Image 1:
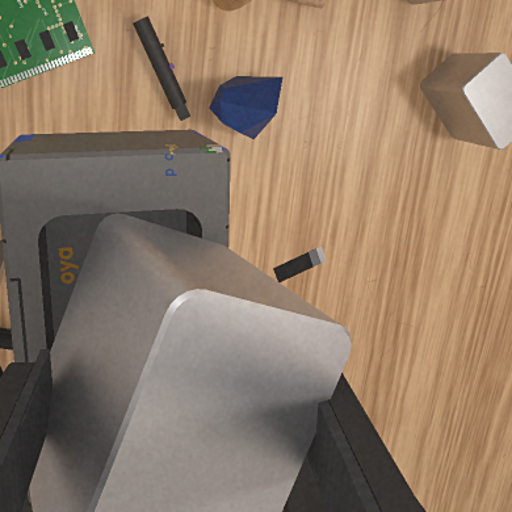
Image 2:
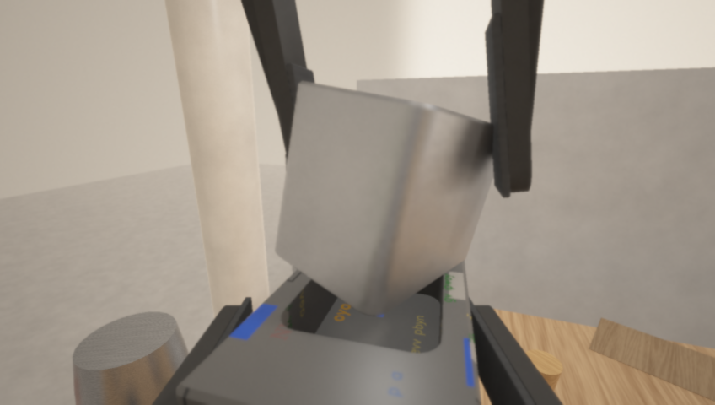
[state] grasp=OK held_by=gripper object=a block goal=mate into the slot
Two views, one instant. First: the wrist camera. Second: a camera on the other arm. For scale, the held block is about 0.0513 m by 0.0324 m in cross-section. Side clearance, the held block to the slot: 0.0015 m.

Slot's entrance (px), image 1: (125, 327)
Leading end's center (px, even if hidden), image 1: (131, 340)
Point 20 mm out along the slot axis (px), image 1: (134, 380)
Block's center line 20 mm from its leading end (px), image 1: (164, 395)
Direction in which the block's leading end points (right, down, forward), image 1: [-0.37, -0.22, 0.90]
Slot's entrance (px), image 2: (377, 278)
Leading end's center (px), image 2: (381, 254)
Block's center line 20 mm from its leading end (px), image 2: (398, 184)
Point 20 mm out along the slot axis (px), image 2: (379, 209)
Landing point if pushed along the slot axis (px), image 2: (380, 277)
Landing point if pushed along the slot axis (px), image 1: (128, 324)
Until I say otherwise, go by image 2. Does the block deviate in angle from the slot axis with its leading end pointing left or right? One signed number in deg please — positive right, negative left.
-11.5
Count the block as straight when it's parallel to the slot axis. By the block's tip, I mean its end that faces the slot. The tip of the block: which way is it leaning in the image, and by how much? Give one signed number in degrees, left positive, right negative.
11.5°
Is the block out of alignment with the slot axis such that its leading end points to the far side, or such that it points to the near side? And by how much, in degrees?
1.7° to the far side
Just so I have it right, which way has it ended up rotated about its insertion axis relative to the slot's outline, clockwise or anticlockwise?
Clockwise
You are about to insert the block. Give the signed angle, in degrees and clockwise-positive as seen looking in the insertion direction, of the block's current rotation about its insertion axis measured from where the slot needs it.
+23.5°
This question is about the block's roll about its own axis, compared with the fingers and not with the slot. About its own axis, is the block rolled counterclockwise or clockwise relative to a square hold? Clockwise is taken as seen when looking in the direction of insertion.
Clockwise
